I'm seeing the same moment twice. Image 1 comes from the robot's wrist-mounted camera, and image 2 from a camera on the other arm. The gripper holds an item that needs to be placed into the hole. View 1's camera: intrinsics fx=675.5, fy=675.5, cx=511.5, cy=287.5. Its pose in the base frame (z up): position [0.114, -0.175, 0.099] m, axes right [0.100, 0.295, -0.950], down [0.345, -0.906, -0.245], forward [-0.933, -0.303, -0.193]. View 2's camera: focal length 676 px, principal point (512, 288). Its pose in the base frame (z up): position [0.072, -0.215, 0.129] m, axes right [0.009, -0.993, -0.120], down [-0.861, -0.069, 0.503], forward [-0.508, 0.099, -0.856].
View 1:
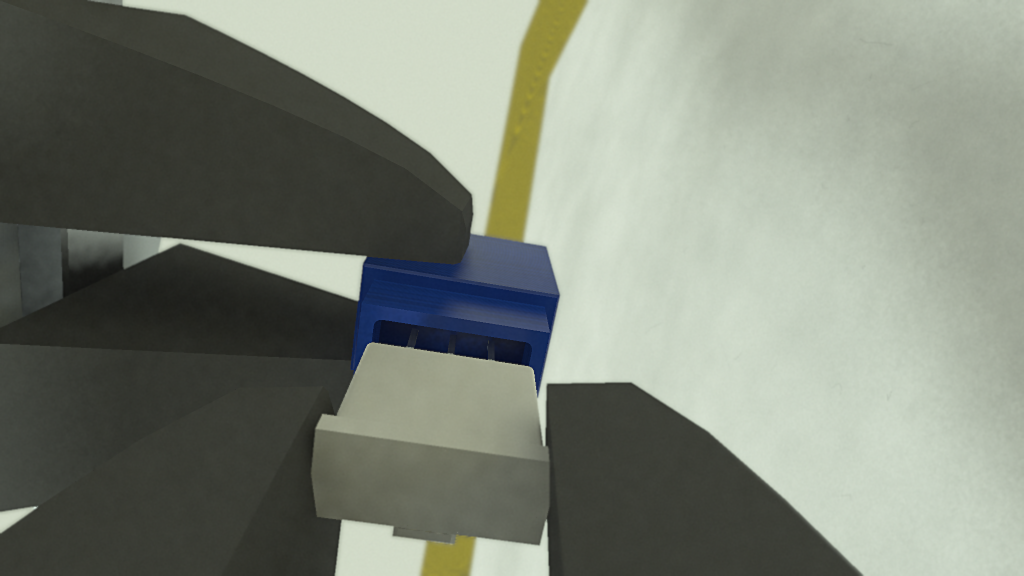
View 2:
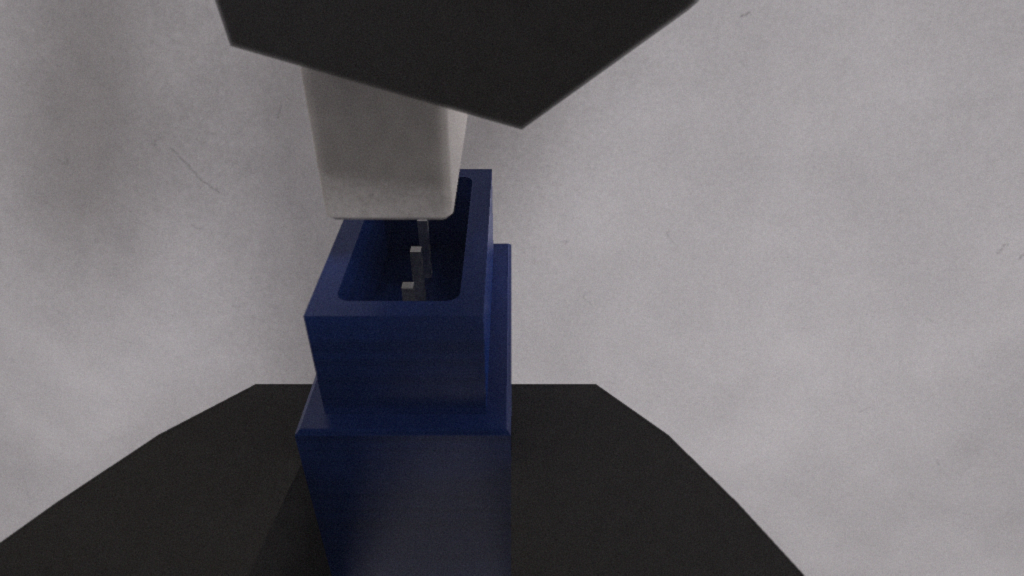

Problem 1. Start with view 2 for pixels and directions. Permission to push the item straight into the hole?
Yes. It's lined up and straight, so guide it straight in.

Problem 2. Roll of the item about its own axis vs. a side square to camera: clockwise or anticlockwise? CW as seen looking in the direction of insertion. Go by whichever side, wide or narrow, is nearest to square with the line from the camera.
clockwise

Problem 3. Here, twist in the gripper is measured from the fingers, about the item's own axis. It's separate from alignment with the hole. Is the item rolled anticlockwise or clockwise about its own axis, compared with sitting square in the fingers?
clockwise

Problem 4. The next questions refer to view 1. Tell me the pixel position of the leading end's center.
(446, 385)

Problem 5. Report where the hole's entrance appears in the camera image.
(449, 362)

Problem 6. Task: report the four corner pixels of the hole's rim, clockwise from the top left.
(374, 318), (533, 343), (520, 404), (366, 381)

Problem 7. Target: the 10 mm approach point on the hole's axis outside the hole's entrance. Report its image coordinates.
(442, 412)

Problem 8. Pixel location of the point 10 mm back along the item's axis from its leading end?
(438, 443)

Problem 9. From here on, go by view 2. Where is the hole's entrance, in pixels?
(413, 229)

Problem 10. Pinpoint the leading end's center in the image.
(407, 160)

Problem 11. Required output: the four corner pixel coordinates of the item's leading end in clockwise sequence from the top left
(374, 114), (468, 114), (452, 222), (323, 222)

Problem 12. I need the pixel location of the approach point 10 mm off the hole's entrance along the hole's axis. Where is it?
(399, 77)

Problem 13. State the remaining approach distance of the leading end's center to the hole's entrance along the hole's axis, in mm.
4.9 mm

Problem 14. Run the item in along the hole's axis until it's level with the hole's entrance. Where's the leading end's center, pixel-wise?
(414, 229)

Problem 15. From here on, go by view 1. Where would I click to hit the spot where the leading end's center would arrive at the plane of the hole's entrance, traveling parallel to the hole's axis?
(449, 362)
